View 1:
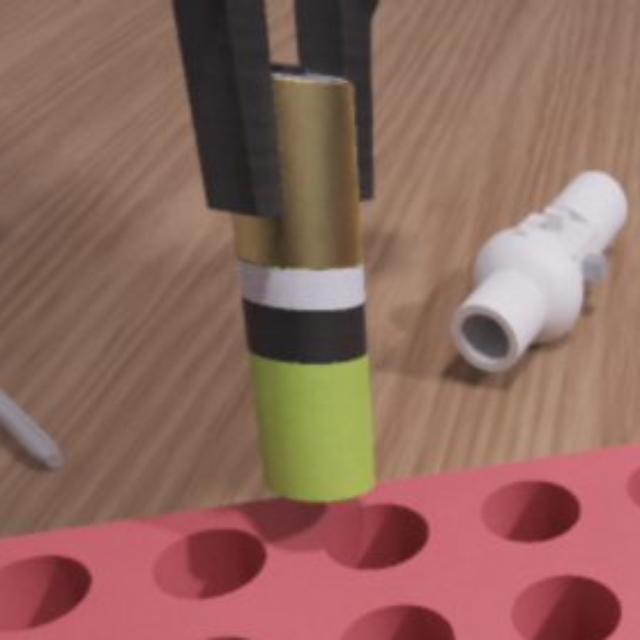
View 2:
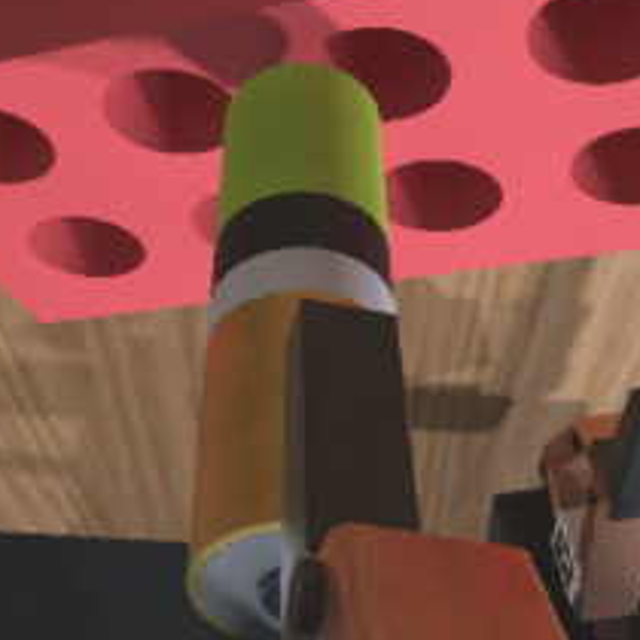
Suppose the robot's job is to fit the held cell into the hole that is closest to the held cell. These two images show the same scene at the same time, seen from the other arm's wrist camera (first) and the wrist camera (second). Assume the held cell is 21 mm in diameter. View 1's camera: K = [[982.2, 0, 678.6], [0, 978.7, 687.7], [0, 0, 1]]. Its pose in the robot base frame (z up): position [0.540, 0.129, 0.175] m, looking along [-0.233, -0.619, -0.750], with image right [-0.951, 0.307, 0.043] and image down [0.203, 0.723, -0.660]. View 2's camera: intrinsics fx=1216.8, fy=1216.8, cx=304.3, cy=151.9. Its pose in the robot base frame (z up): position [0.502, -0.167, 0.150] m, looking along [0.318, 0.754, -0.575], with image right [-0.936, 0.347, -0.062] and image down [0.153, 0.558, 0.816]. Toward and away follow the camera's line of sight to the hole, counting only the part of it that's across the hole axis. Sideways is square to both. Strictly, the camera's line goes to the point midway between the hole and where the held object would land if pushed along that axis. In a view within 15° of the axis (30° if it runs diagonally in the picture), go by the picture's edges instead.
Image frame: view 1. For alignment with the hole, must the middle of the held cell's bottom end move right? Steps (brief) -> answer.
Leading end at x=320, y=482, hole at x=376, y=535
Gap along the axis ≈ 10.9 mm
Pushed straight in, it lands at x=332, y=525
Its miss has a component of 40.3 px left
Scale that way ≈ 5.01 px/mm
Offset = 40.3 / 5.01 = 8.0 mm
=> yes
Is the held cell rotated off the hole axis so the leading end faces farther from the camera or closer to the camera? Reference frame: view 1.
closer
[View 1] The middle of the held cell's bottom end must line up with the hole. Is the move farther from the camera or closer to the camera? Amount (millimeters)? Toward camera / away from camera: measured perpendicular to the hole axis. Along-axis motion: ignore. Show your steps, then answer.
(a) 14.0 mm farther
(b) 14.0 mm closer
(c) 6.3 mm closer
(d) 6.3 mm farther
View 1: leading end at x=320, y=482, hole at x=376, y=535
View 2: leading end at x=302, y=124, hole at x=376, y=76
Let g be the gap along the axis, d the offset away from view 1's camera, and s the offset to the right in view 1
s ≈ -8.1 mm
In view 1 it looks 12.3 mm out along the axis: 0.78 g + 0.62 d + 0.01 s = 12.3
In view 2 it looks 6.8 mm out along the axis: 0.78 g - 0.58 d - 0.24 s = 6.8
Solving: g = 10.9 mm, d = 6.3 mm
=> c
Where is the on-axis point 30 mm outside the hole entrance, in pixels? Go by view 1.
x=346, y=409
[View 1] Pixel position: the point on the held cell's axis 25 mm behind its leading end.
x=309, y=355
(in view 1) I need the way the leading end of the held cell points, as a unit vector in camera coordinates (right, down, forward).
[-0.11, 0.84, 0.53]
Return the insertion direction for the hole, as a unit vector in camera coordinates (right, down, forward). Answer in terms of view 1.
[-0.04, 0.66, 0.75]
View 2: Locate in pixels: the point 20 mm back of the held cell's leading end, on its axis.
x=302, y=222
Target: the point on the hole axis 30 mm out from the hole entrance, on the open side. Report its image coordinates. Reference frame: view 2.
x=369, y=258
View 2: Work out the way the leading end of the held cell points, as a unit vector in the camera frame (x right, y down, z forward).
[0.00, -0.62, 0.78]
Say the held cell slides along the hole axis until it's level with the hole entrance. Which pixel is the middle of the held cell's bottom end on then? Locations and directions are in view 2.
x=307, y=62
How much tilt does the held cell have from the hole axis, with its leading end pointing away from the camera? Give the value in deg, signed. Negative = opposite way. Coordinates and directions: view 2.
16
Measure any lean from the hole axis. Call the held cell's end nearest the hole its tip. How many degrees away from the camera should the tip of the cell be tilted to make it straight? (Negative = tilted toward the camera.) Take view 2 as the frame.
-16°
